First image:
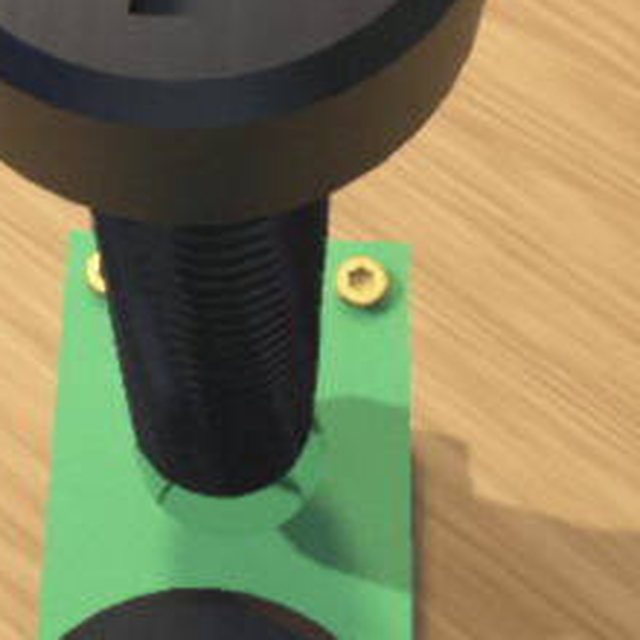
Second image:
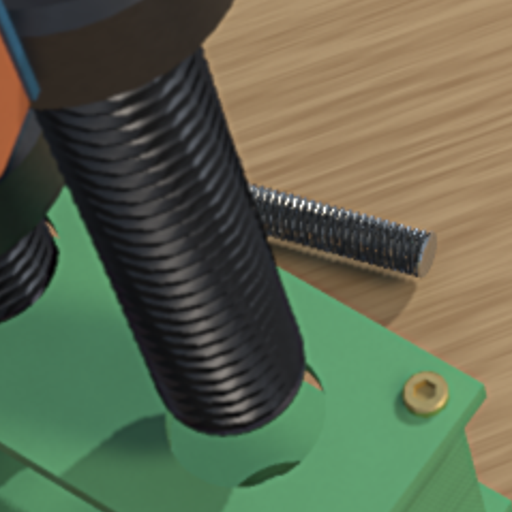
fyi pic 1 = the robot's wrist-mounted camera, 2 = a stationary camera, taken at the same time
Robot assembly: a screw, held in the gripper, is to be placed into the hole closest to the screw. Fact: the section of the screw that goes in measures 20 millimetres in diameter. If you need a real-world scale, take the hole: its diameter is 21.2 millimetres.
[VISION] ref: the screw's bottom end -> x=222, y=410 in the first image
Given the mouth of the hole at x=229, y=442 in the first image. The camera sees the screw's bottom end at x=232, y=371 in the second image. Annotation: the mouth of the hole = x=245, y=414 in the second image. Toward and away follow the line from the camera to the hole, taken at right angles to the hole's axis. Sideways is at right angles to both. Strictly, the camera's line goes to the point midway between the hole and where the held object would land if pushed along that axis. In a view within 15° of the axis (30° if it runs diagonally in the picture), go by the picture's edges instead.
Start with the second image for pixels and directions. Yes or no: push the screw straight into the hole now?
Yes. It's lined up and straight, so guide it straight in.
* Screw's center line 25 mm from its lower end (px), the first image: x=217, y=332
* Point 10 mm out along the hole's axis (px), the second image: x=233, y=381
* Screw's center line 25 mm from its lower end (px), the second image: x=197, y=282
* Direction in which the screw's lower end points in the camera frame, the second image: [0.00, 0.55, 0.84]
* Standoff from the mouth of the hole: 11.9 mm
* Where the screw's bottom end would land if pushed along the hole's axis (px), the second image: x=247, y=410
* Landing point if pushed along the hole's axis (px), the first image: x=224, y=442

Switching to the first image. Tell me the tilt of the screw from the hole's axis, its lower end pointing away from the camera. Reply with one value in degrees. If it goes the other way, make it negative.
0
